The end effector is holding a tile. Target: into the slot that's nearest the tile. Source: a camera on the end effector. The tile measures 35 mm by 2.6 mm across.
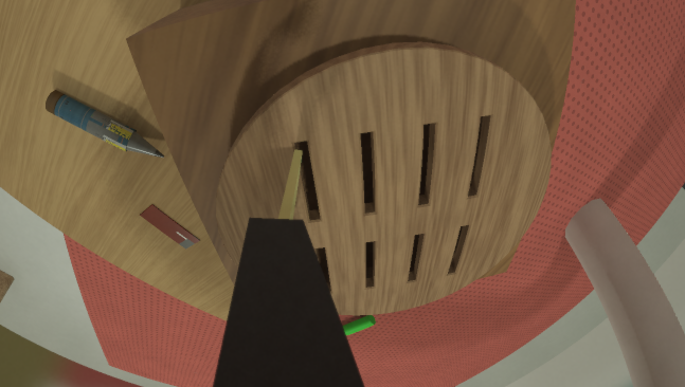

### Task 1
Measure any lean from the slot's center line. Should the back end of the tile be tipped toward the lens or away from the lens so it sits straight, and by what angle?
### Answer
Away from the lens, 6°

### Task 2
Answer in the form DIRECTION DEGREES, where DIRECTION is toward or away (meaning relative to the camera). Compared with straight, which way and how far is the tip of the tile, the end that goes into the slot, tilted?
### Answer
away 6

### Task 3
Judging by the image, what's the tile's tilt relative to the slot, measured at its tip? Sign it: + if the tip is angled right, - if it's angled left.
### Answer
5°

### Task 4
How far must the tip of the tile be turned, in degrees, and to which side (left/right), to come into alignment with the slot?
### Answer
5 degrees, left

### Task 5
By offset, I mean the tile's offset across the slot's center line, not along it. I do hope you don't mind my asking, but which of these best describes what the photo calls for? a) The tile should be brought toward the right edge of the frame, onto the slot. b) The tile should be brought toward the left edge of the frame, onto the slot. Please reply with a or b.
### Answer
a

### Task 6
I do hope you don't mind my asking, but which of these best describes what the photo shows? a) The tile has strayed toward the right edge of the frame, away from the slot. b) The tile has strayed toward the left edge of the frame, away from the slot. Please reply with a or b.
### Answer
b

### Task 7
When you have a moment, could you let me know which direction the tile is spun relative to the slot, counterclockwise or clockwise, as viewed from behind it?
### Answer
Clockwise

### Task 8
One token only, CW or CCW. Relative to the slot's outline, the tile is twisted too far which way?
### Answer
CW

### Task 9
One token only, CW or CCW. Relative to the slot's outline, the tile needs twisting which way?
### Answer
CCW
